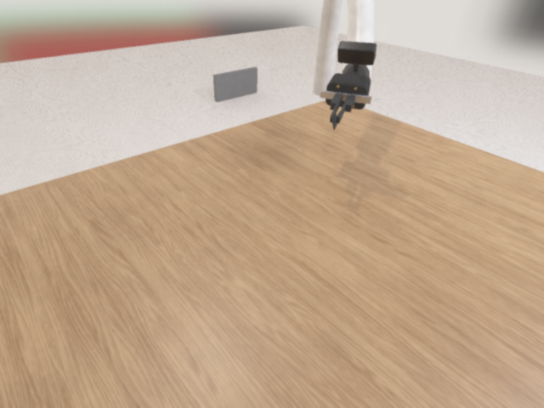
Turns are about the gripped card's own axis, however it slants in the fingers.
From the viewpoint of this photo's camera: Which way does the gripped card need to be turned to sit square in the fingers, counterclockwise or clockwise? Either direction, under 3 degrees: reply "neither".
Clockwise
